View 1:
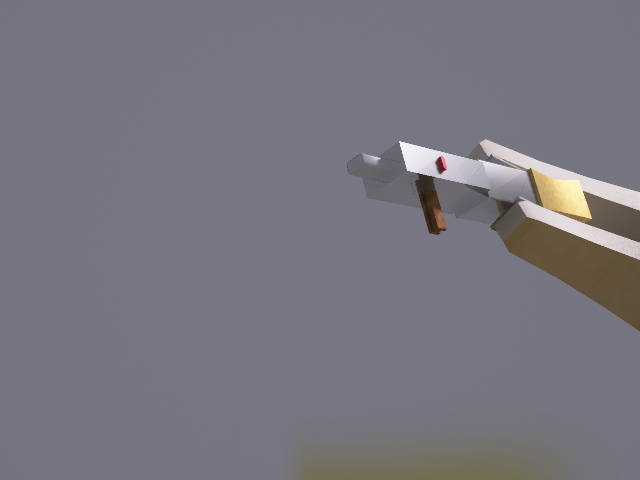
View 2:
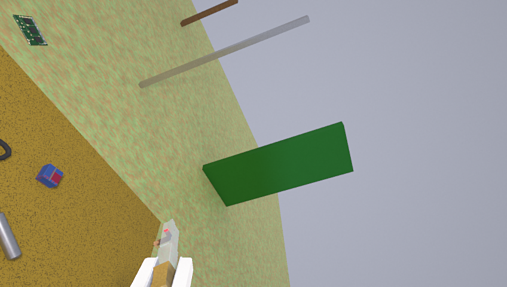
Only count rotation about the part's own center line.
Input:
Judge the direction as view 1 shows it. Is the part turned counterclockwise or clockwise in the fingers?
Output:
Clockwise
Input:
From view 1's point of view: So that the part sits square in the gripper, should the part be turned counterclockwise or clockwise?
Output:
Counterclockwise
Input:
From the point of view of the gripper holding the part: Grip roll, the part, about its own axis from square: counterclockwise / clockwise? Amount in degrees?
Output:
Counterclockwise, 21°
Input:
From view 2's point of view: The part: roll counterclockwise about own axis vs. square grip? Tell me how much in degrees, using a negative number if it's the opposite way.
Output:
21
